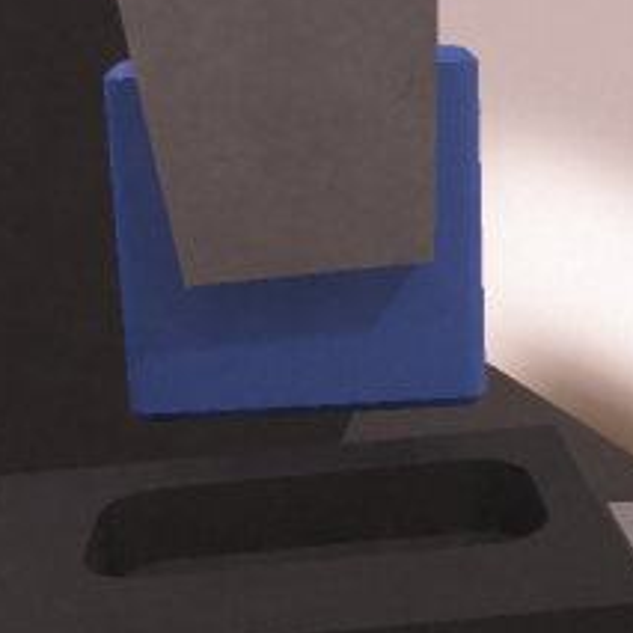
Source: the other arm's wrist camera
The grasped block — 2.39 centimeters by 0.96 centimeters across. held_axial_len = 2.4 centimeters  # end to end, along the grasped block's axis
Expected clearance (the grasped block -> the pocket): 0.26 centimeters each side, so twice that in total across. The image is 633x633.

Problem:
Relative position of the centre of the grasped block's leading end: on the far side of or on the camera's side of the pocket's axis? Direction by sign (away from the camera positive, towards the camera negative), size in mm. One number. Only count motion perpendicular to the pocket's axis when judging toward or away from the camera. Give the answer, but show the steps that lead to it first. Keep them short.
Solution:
Leading end at (309, 398), pocket at (315, 513)
Gap along the axis ≈ 5.1 mm
Pushed straight in, it lands at (315, 467)
Its miss has a component of 46.4 px away from the camera
Scale that way ≈ 5.36 px/mm
Offset = 46.4 / 5.36 = 8.7 mm
So: 8.7
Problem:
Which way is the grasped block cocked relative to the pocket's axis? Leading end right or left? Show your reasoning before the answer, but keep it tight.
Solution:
Leading end at (309, 398)
10 mm back along its center line: (301, 256)
If it were straight, that would be at (295, 257)
The difference has a component of 6.4 px right
At about 14.74 px/mm, that's 6.4 / 14.74 = 0.4 mm
Its back end leans asin(0.4 / 10) = 2° that way, so its leading end points left
So: Left
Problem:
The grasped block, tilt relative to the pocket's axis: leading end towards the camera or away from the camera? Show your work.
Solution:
If it were straight, the grasped block would be seen about 73° from end-on
It's seen about 74° from end-on
Its back end leans 74 - 73 = 1° away from the camera, so its leading end points towards the camera
So: Towards
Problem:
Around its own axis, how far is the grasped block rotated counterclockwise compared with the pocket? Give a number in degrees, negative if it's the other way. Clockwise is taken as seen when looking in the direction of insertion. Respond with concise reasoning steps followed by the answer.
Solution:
Across its leading end, its midline runs from (149, 406) to (468, 389)
Matched to the pocket, that would run from (149, 406) to (468, 389)
So it's rolled about 0°
So: 0
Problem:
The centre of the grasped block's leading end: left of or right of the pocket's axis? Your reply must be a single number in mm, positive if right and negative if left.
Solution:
0.4
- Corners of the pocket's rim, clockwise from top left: (105, 493), (520, 453), (560, 537), (73, 584)
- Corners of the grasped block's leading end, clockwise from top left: (155, 391), (461, 375), (475, 405), (143, 423)
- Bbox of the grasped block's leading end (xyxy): [143, 375, 475, 423]
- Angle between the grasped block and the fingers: 3 degrees
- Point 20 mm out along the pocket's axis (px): (284, 208)
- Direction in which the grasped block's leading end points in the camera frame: [0.05, 0.97, 0.22]
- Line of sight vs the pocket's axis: 68 degrees
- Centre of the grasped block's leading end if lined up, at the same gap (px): (307, 439)
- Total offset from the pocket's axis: 8.7 mm
